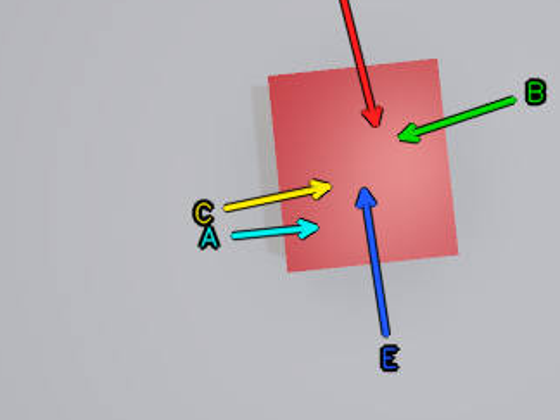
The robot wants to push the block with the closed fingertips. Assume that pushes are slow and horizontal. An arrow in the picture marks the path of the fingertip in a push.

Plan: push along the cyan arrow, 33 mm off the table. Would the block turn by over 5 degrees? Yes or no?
Yes
